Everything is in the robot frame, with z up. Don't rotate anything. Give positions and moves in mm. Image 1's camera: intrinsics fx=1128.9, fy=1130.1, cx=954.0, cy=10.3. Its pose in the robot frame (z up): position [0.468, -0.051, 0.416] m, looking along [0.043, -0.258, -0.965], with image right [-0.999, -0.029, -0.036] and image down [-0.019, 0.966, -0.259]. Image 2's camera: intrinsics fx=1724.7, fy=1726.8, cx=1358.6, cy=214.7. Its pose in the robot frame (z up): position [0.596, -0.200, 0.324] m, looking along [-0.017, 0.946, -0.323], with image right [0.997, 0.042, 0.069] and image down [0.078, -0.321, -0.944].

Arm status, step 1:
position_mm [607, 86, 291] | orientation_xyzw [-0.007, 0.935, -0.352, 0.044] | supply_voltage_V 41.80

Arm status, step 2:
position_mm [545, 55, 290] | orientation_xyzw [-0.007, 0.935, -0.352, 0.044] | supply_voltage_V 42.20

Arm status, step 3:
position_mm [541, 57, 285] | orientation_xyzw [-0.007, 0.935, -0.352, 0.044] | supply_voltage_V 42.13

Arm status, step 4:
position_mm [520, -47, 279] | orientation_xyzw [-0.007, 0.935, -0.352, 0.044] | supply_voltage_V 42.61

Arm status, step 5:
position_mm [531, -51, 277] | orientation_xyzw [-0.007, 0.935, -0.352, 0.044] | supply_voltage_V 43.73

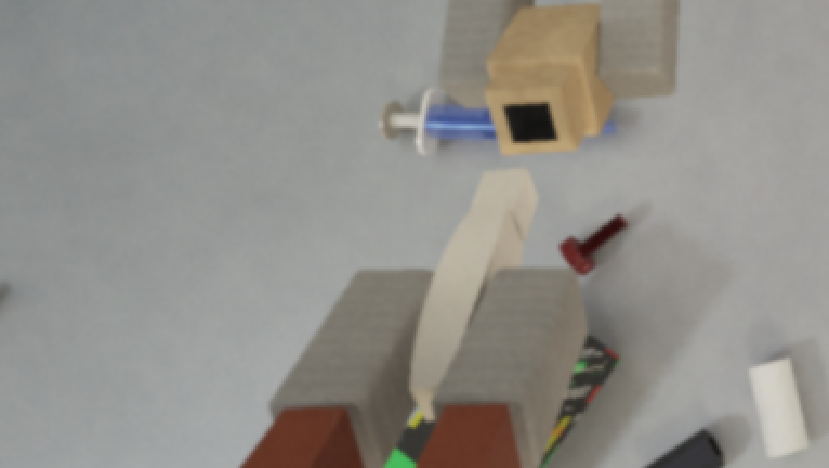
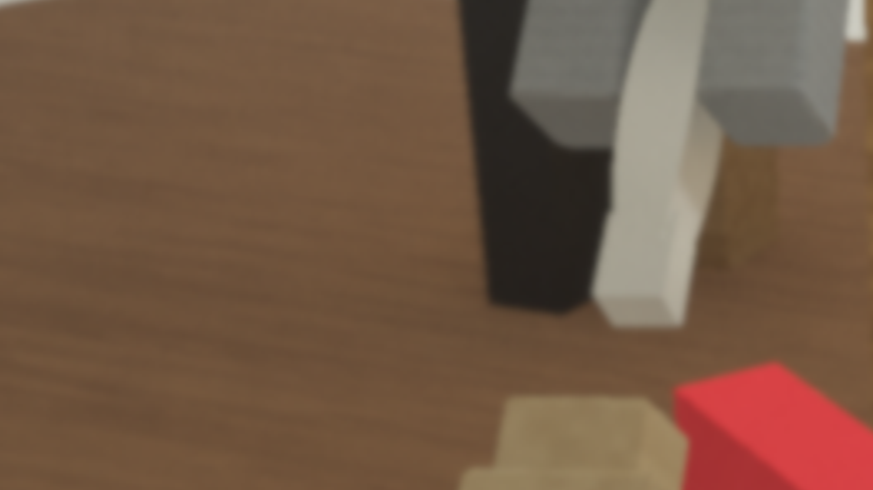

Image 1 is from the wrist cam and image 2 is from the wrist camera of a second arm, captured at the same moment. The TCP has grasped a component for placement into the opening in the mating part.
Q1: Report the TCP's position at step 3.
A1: [541, 57, 285]

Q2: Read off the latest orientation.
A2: [-0.007, 0.935, -0.352, 0.044]

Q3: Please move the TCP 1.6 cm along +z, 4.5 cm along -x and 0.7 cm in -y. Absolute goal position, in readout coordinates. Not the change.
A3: [486, -58, 293]
